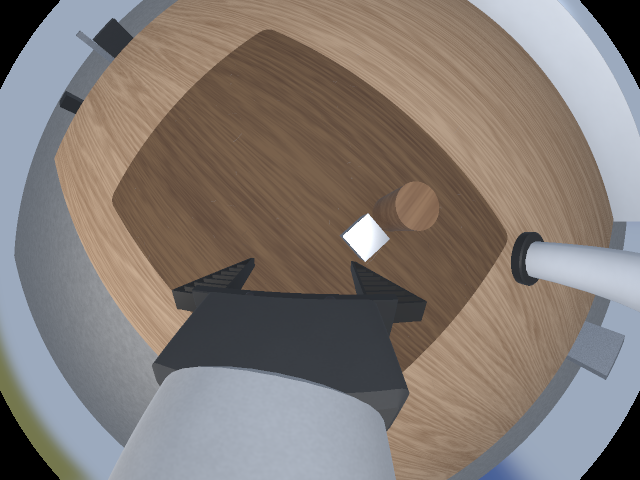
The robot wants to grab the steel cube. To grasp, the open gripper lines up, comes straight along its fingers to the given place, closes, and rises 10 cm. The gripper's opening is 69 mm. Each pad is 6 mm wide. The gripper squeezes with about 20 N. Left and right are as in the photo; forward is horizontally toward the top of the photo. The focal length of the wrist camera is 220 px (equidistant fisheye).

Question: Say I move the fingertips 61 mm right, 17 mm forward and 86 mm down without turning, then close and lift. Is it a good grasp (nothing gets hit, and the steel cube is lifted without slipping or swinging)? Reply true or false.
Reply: true
